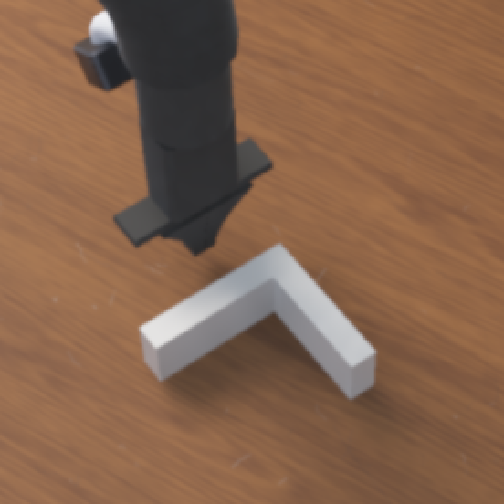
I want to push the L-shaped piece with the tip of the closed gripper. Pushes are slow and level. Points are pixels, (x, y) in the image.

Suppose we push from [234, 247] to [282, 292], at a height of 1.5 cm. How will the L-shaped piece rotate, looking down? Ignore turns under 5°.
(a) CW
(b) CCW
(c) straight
a
